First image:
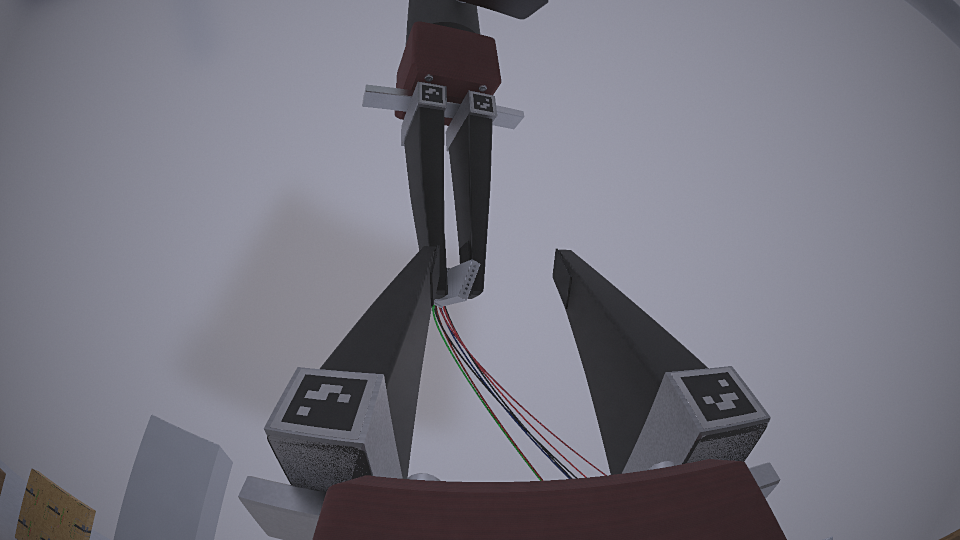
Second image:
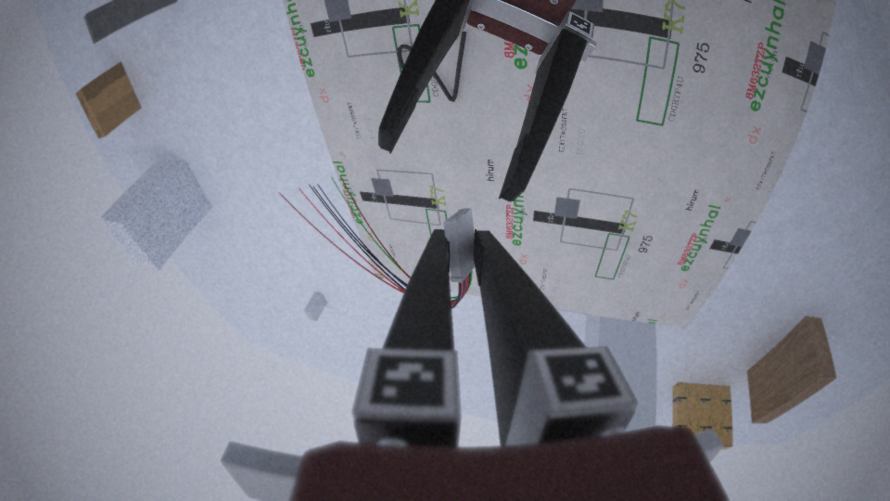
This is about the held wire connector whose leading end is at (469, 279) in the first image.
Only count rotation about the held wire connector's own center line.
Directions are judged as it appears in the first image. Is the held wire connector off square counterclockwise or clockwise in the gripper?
clockwise
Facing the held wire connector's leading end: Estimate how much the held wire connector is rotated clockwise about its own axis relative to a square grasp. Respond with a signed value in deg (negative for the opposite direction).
25.5
